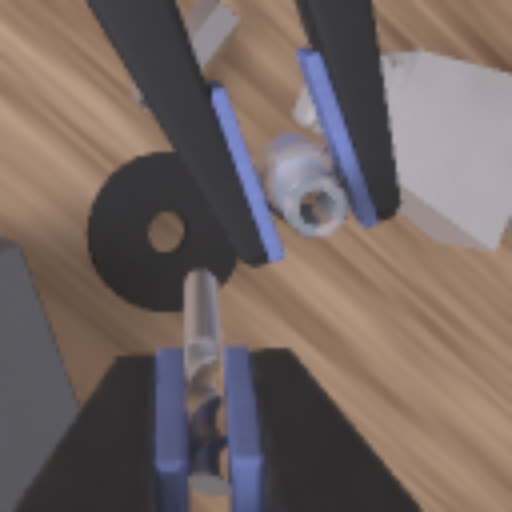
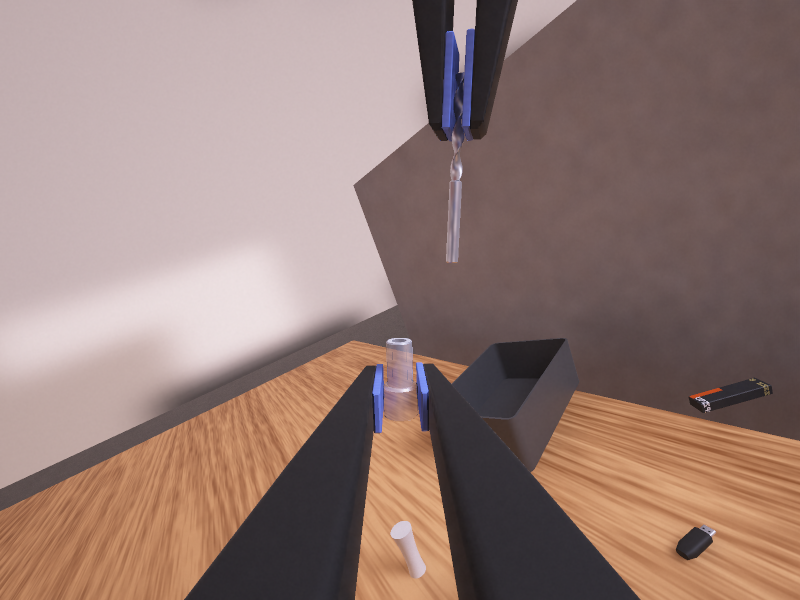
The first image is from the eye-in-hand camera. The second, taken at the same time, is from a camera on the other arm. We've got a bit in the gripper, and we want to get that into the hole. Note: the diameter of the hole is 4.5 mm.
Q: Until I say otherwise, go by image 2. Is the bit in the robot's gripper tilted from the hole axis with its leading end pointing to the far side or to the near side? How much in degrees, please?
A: 0°
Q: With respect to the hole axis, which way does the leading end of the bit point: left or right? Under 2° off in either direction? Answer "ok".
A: Left
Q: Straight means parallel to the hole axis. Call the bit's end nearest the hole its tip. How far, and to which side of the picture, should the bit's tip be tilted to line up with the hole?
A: 3° to the right
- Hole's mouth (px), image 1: (317, 208)
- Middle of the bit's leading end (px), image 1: (200, 284)
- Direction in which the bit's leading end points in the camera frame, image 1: [-0.01, -0.19, 0.98]
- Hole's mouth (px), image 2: (399, 340)
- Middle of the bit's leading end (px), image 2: (451, 262)
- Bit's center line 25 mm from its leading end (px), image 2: (456, 173)
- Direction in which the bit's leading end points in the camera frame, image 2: [-0.03, 0.99, 0.14]
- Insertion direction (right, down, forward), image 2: [0.02, 0.99, 0.15]
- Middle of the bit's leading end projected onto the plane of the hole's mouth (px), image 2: (452, 340)
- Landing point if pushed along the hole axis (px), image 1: (188, 234)
